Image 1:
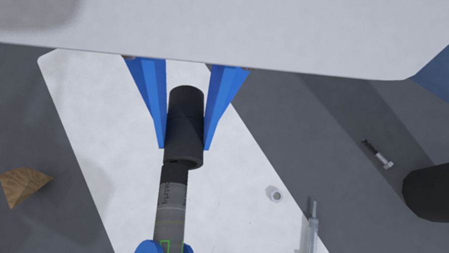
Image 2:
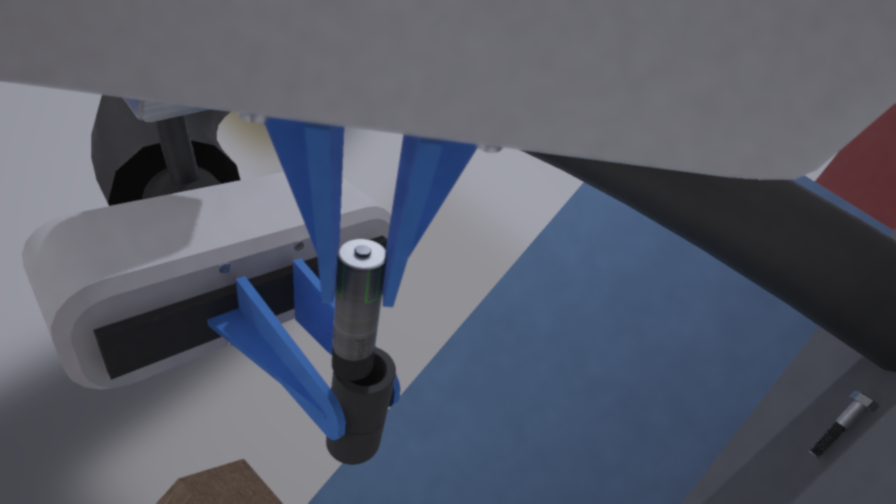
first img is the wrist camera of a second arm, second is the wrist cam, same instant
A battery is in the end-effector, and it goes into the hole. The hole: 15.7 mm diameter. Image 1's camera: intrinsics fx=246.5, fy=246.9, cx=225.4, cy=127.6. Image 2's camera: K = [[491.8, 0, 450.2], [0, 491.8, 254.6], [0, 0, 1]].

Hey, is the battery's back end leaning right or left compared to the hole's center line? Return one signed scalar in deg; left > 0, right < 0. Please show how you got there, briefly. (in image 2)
Tip at (352, 364)
50 mm back along its center line: (362, 252)
If it were straight, that would be at (367, 253)
The difference has a component of 5.0 px left
At about 3.5 px/mm, that's 5.0 / 3.5 = 1.4 mm
Its back end leans asin(1.4 / 50) = 2° that way, so its tip points right
Final answer: 2

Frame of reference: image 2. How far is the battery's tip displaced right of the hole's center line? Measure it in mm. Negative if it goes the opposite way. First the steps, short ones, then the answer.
Tip at (352, 364), hole at (365, 368)
Gap along the axis ≈ 2.5 mm
Pushed straight in, it lands at (351, 368)
Its miss has a component of 13.3 px left
Scale that way ≈ 2.85 px/mm
Offset = 13.3 / 2.85 = 4.7 mm
Final answer: -4.7
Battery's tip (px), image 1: (175, 167)
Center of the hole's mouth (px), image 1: (183, 164)
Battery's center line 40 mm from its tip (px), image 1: (167, 249)
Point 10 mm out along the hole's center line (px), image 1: (182, 182)
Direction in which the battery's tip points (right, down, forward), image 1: [-0.01, -0.87, 0.49]
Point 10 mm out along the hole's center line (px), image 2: (368, 349)
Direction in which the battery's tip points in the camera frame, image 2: [-0.18, 0.78, 0.60]
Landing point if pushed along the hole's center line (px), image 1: (175, 162)
